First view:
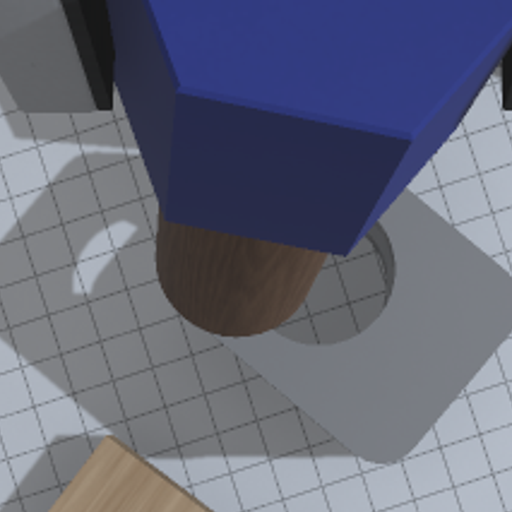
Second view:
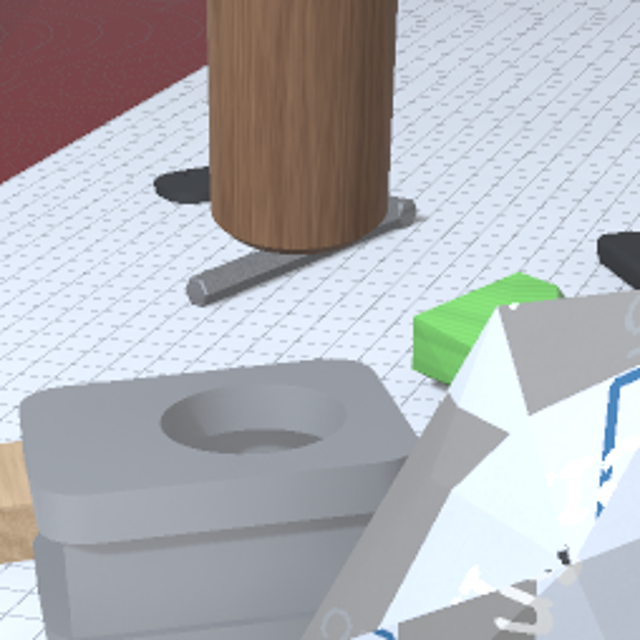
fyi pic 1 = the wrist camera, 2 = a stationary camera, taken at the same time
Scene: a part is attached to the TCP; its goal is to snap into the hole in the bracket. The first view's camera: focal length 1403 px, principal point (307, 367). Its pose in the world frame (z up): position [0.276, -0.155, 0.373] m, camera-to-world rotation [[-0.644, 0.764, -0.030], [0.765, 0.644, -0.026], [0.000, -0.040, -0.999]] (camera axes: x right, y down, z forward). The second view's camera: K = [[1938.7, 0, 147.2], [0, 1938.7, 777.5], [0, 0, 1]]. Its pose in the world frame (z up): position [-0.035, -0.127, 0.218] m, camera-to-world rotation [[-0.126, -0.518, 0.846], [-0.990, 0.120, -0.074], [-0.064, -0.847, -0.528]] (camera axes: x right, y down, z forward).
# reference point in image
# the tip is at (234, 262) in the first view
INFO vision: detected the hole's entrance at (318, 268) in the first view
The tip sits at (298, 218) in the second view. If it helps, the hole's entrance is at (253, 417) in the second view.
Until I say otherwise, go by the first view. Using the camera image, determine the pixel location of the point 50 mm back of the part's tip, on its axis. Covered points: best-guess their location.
(261, 169)

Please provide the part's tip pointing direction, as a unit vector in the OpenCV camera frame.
[-0.12, 0.18, 0.98]

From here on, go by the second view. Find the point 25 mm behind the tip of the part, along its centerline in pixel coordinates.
(301, 60)

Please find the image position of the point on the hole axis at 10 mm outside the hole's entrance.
(250, 356)

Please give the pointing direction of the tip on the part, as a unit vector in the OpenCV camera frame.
[0.04, 0.73, 0.68]

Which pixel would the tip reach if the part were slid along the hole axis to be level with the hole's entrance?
(302, 386)

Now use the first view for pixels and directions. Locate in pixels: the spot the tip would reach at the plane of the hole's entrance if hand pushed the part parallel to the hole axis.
(242, 278)

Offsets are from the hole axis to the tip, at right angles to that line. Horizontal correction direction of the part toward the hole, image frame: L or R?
R

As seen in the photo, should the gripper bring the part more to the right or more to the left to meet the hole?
It should bring it more to the right.

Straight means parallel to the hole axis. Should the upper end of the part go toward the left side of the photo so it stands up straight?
Yes

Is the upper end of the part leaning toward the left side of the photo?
No

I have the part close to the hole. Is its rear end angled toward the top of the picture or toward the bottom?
Top

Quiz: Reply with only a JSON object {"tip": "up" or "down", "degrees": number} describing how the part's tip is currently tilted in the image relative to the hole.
{"tip": "down", "degrees": 8}

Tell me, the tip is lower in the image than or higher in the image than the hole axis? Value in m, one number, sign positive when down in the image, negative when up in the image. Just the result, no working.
0.0018

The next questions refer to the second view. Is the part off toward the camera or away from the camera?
away from the camera

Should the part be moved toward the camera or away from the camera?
toward the camera
